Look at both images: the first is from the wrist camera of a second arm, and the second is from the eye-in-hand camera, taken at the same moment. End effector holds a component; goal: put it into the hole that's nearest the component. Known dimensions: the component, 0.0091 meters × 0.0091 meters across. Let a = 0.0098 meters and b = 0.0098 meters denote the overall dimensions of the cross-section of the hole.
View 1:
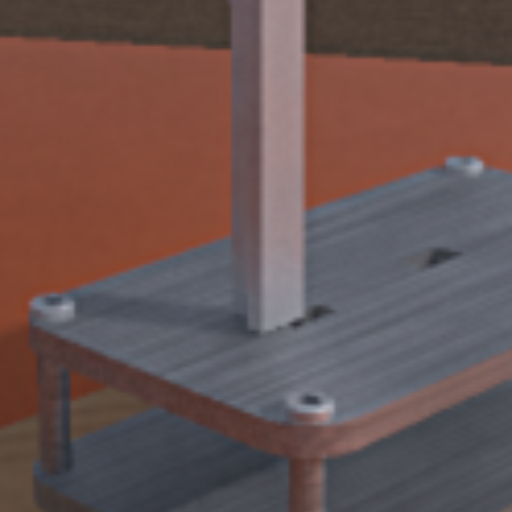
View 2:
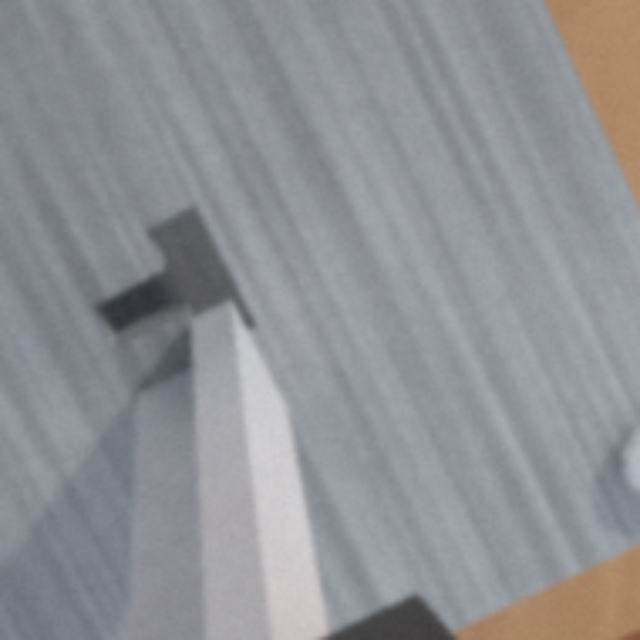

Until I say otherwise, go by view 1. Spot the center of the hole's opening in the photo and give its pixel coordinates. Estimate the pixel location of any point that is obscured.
(291, 311)

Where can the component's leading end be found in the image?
(260, 320)

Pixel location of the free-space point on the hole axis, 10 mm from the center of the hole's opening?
(293, 250)

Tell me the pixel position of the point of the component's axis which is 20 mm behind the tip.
(260, 195)

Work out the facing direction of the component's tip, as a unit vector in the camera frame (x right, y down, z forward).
[0.04, 0.95, 0.30]

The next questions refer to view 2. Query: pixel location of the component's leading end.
(202, 381)

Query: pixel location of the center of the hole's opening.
(164, 297)

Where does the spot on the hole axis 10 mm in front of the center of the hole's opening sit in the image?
(167, 329)

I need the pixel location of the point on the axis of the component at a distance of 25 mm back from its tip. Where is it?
(208, 485)

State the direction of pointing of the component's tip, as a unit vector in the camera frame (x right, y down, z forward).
[0.05, -0.31, 0.95]

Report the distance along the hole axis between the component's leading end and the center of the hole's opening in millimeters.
0.2 mm

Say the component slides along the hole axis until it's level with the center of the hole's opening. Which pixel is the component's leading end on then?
(202, 380)

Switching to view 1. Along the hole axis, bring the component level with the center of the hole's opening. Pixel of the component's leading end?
(260, 321)

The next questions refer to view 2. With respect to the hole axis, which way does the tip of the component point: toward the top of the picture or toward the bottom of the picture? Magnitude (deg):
1 deg up

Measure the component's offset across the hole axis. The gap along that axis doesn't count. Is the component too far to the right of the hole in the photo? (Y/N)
Y

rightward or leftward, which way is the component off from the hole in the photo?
rightward

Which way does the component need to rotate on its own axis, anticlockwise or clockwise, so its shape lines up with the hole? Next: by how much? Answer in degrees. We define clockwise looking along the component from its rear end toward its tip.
0 deg

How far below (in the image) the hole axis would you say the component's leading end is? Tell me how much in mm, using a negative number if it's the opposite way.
6.1

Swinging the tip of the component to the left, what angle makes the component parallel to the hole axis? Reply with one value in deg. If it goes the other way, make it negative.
1
